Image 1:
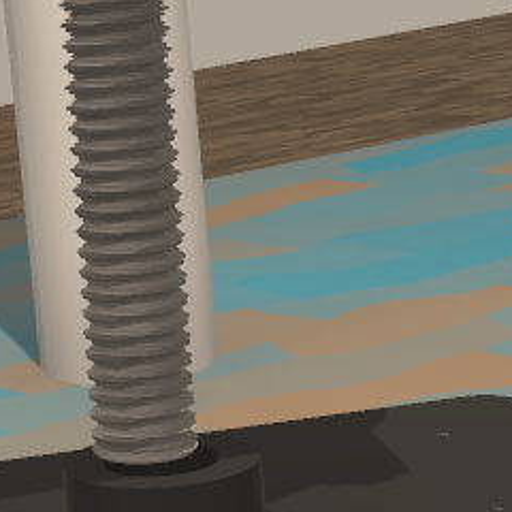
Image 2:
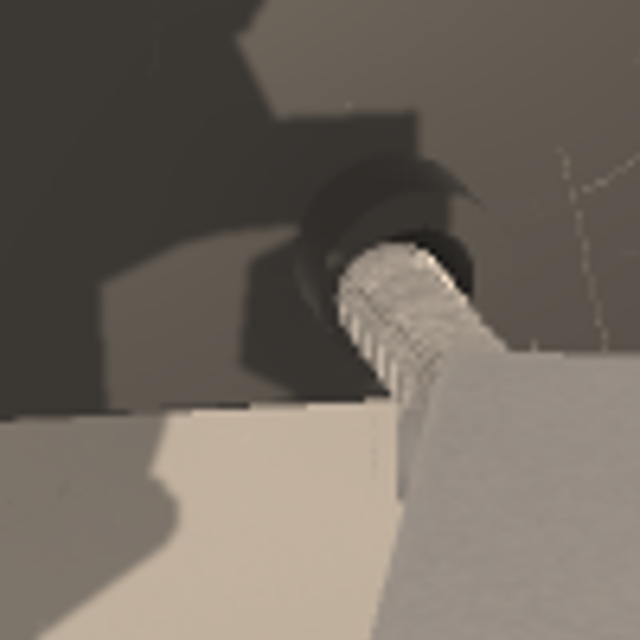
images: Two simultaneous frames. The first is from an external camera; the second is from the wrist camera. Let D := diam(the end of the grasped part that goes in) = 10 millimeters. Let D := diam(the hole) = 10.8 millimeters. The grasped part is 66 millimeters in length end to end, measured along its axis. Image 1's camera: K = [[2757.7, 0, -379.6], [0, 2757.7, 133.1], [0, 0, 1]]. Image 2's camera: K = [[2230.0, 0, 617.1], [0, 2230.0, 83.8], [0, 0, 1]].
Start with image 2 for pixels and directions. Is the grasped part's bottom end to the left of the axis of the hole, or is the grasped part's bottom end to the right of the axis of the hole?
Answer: left

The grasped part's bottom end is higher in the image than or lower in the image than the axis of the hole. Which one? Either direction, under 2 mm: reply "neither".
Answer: neither

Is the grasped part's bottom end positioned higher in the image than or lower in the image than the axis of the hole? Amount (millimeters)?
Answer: lower, 0.2 mm
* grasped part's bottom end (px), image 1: (145, 450)
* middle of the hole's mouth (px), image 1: (160, 459)
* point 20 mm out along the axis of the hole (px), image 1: (141, 246)
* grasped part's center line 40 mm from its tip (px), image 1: (115, 23)
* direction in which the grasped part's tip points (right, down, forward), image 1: [0.10, 0.99, 0.14]
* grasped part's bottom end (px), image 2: (388, 292)
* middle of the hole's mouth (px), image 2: (418, 284)
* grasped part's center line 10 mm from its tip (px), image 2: (422, 336)
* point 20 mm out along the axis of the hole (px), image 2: (490, 379)
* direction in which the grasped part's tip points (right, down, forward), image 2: [-0.38, -0.29, 0.88]
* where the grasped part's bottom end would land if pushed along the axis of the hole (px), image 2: (387, 291)
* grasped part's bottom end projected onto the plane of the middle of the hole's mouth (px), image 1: (145, 453)
